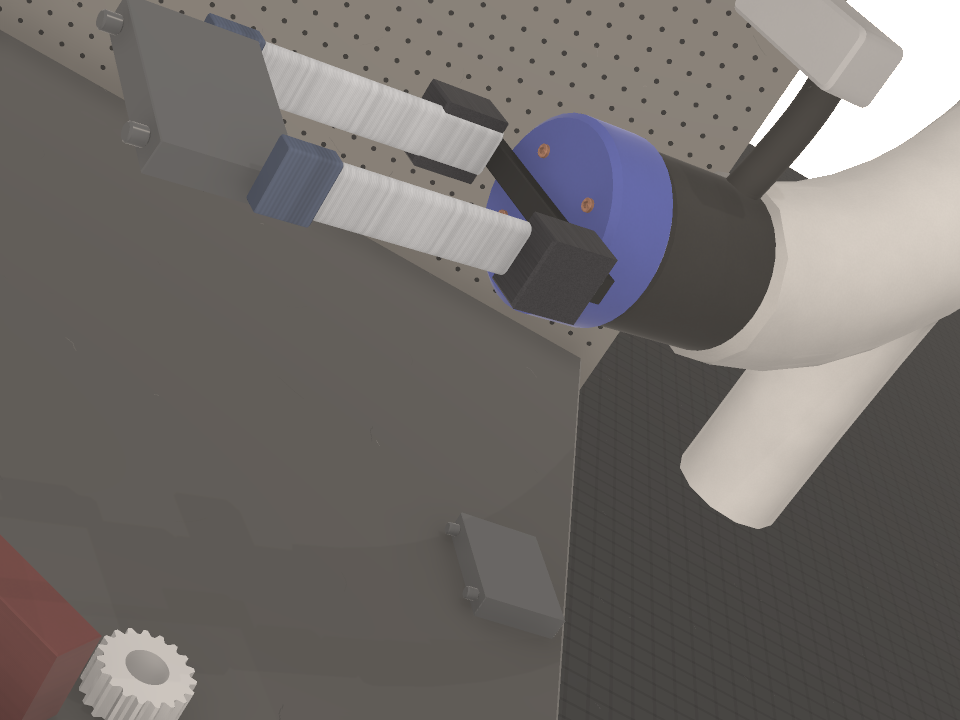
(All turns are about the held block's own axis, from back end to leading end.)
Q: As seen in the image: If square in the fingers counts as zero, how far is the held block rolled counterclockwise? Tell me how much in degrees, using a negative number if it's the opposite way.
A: -12

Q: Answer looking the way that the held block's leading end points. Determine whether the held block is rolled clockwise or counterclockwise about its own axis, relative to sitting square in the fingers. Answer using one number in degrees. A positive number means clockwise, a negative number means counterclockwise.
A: -12
